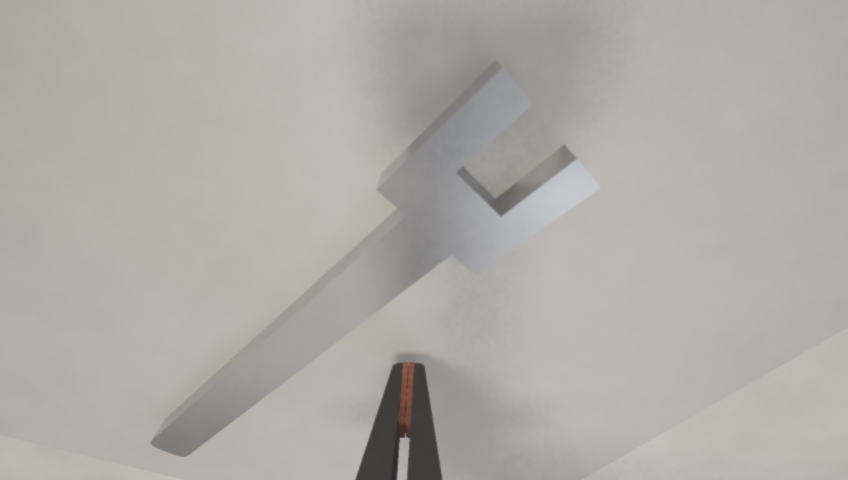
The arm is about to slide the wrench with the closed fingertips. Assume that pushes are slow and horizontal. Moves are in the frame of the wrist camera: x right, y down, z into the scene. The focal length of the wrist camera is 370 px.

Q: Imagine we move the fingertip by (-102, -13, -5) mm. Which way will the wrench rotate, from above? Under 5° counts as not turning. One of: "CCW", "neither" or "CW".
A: CW

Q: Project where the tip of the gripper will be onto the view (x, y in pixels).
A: (130, 339)

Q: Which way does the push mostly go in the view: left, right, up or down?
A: left
